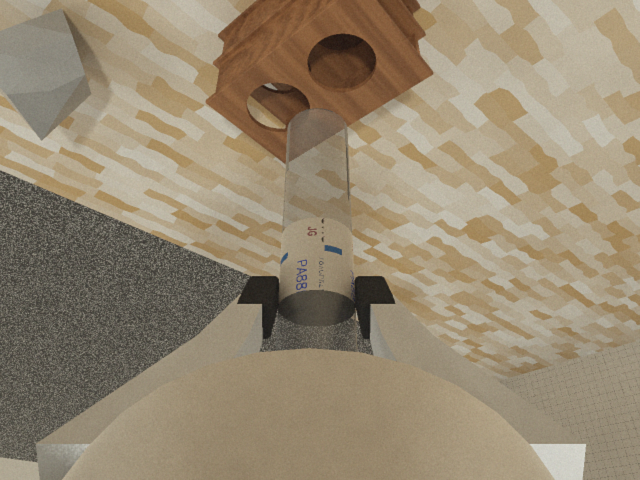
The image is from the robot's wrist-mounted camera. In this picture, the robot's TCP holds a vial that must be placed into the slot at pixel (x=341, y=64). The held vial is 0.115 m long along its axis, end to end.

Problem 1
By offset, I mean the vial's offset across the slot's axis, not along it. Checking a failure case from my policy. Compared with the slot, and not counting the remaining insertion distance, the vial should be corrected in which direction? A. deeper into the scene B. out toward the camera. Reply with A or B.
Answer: B
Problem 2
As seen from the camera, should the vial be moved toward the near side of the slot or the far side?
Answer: near
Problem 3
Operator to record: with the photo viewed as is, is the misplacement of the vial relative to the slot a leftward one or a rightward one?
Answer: Leftward
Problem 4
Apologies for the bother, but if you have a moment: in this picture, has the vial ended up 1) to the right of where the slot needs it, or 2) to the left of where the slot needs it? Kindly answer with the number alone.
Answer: 2
